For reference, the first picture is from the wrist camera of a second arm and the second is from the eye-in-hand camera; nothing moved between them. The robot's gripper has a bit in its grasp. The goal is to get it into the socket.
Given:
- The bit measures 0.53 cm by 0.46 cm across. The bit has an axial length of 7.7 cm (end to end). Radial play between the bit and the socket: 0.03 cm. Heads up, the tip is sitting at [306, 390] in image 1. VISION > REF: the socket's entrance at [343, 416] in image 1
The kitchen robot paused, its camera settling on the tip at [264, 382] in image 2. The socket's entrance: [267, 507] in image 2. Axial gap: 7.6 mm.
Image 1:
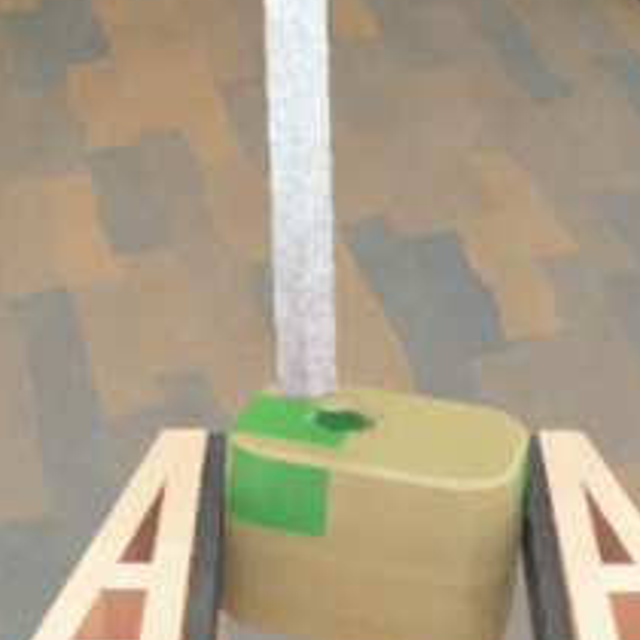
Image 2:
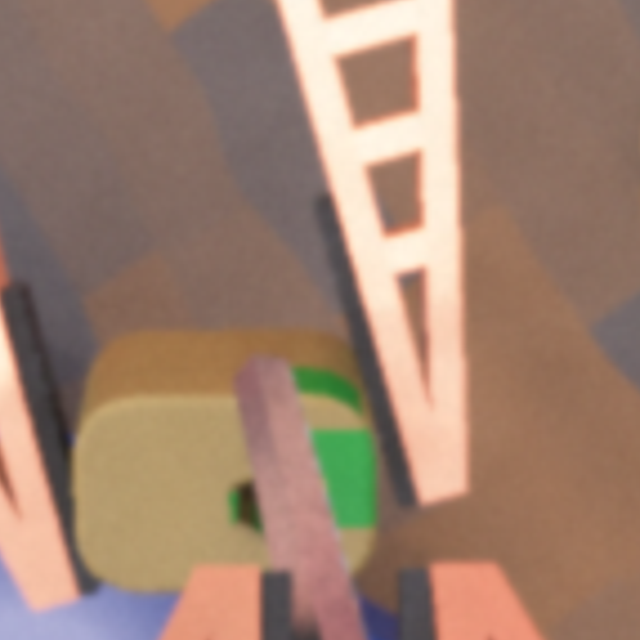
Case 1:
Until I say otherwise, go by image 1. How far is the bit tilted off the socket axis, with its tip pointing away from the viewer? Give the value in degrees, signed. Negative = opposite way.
-1
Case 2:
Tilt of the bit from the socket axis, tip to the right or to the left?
right
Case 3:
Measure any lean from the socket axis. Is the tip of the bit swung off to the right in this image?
Yes.
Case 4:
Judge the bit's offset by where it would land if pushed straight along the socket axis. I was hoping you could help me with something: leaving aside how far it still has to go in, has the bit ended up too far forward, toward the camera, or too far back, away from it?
forward
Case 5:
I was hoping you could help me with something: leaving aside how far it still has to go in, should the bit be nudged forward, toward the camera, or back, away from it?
back
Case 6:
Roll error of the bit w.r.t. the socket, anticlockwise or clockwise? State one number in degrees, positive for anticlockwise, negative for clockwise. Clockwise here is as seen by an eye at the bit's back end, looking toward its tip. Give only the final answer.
19
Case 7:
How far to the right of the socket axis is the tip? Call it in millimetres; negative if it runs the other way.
-3.2
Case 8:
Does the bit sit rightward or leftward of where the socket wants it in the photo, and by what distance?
Leftward, 3.2 mm
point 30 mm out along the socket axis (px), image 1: [367, 82]
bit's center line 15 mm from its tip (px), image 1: [300, 205]
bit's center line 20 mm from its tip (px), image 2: [290, 485]
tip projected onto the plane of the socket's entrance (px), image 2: [264, 347]
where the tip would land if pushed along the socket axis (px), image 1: [300, 481]
